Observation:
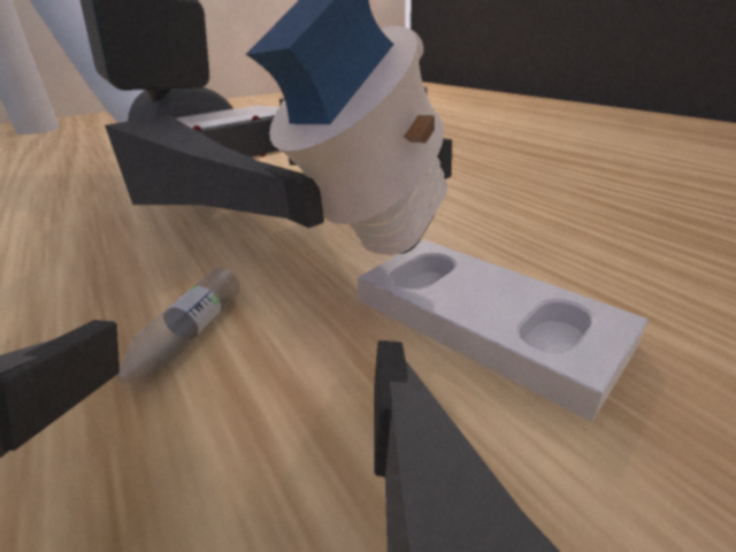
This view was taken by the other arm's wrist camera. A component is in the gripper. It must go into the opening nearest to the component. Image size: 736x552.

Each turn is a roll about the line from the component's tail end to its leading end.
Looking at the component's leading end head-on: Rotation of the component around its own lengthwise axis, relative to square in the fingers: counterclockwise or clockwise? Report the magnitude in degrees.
12° clockwise
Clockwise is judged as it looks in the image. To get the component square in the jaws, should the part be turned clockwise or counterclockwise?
Clockwise
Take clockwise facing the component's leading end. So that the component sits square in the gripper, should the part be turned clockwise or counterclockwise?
Counterclockwise
